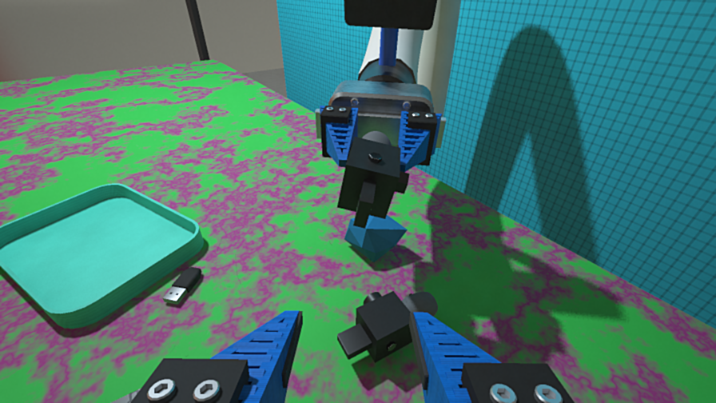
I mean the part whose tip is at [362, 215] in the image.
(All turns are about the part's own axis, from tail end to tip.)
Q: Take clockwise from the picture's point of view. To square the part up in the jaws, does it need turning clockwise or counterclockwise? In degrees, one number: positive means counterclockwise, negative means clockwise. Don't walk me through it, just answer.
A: +10
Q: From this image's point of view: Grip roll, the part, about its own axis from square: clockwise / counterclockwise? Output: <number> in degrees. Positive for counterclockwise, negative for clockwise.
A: -10
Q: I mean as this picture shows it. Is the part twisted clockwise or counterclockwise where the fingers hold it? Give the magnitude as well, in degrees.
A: Clockwise, 10 degrees
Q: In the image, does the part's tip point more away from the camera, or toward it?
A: Toward
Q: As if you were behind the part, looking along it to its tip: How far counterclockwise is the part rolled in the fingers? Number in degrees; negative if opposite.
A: +10
